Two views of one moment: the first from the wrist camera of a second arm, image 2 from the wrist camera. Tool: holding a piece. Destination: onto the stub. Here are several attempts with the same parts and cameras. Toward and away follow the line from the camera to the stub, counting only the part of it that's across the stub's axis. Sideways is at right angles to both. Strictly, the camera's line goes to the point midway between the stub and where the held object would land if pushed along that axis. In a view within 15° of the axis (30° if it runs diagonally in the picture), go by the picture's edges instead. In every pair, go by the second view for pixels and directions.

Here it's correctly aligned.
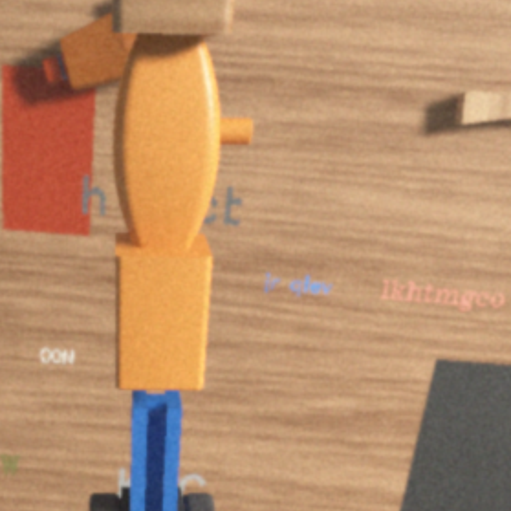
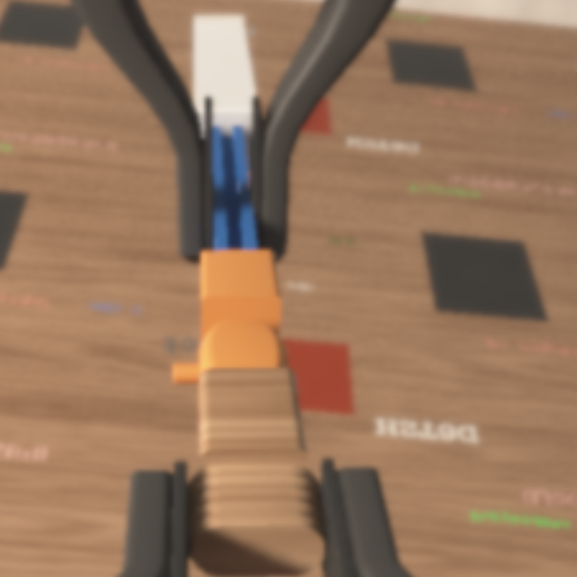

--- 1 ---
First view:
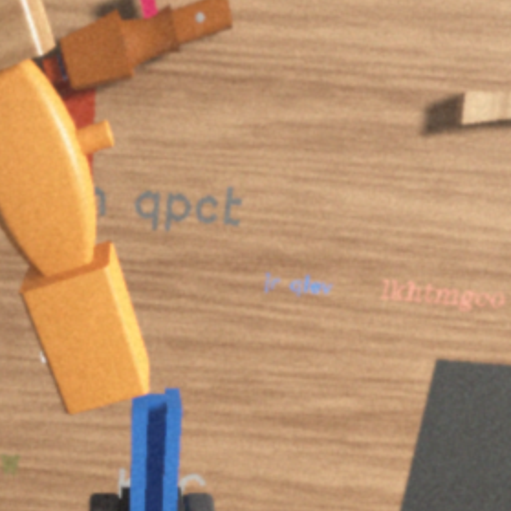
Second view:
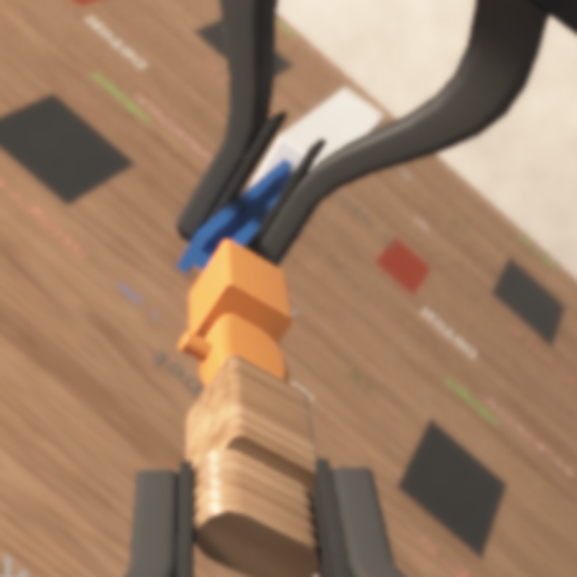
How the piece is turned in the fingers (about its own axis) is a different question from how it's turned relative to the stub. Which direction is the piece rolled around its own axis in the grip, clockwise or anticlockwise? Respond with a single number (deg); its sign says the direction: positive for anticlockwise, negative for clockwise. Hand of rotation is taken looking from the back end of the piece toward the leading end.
-32
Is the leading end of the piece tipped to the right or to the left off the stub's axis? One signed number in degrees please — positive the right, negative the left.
-16
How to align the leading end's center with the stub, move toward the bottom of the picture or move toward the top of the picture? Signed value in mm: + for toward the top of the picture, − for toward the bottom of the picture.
2.6
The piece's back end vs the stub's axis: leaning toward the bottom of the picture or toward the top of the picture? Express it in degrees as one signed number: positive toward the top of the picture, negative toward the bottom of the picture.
-8
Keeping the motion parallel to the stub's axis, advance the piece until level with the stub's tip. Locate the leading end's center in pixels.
[240, 280]

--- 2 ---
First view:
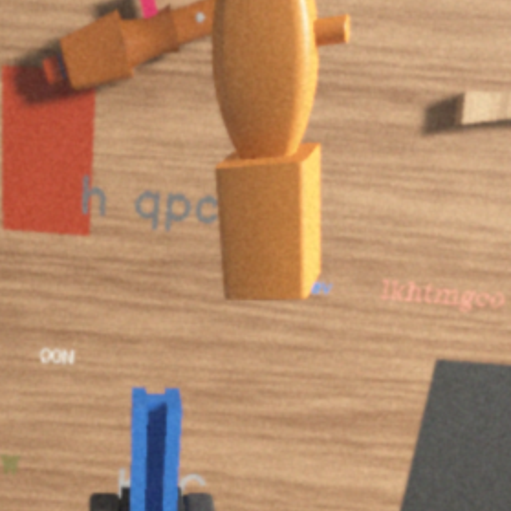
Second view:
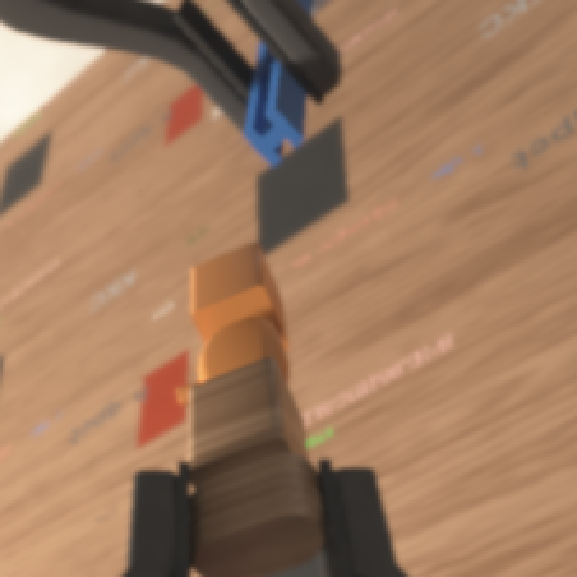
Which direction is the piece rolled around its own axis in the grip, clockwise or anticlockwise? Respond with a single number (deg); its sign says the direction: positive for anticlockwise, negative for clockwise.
23
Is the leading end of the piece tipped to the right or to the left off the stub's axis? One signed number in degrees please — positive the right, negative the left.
-5
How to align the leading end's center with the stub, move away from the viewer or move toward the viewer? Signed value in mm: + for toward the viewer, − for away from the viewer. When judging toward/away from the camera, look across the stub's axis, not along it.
18.2
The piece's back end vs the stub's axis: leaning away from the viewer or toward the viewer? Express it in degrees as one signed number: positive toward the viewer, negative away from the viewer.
7
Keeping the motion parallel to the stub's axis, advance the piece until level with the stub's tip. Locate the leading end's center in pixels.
[242, 245]

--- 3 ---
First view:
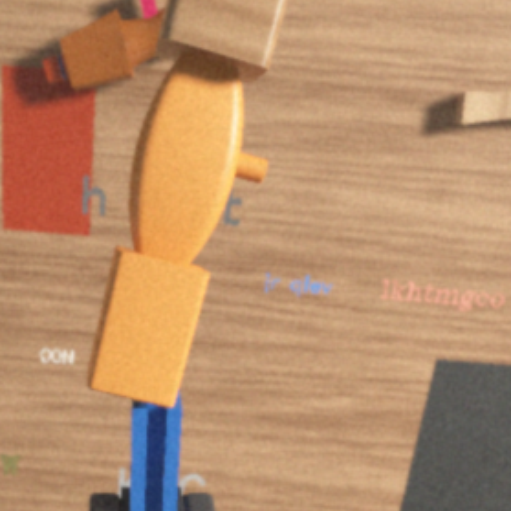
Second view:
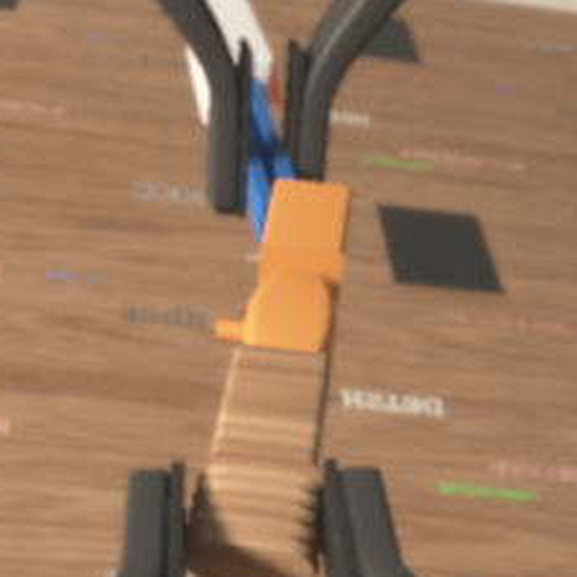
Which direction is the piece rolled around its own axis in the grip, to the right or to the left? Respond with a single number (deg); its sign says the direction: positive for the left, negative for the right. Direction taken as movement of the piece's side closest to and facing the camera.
-1
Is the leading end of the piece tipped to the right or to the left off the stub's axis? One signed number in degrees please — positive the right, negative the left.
17
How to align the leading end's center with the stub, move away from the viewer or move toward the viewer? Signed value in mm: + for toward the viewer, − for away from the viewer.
-0.8
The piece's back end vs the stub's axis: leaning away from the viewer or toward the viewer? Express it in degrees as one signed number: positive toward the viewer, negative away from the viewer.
-5
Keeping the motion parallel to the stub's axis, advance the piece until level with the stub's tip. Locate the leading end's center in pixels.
[308, 209]

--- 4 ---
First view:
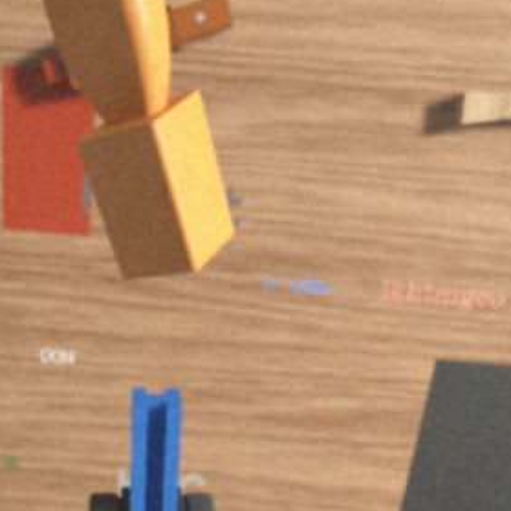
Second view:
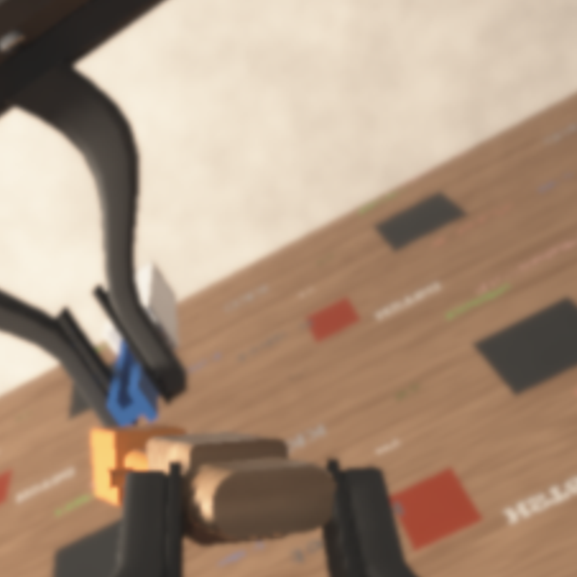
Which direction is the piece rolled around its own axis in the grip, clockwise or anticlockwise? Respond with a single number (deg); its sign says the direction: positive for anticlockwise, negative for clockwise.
2
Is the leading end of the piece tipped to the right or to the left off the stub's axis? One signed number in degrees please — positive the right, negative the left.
-15
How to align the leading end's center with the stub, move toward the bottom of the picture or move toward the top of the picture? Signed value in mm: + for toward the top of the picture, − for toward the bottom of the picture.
3.3
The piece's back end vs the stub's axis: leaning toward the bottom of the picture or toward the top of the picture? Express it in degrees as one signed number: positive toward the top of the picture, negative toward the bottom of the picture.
12
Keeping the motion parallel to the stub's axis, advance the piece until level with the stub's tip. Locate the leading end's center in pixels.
[130, 431]

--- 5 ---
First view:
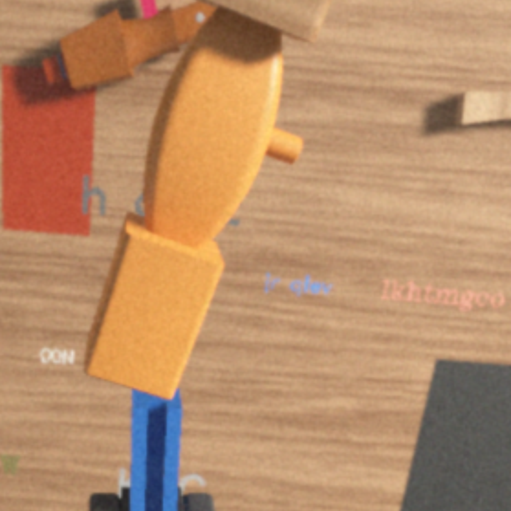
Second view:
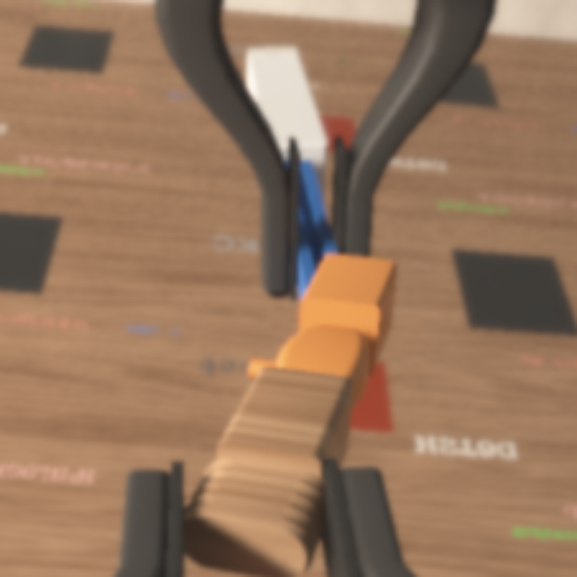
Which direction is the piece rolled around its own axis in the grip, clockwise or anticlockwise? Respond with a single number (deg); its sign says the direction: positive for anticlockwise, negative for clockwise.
0
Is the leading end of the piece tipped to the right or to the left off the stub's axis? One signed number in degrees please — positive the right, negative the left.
17
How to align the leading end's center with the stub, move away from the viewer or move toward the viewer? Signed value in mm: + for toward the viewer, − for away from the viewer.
-4.7
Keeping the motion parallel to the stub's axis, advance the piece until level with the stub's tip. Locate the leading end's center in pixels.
[354, 274]
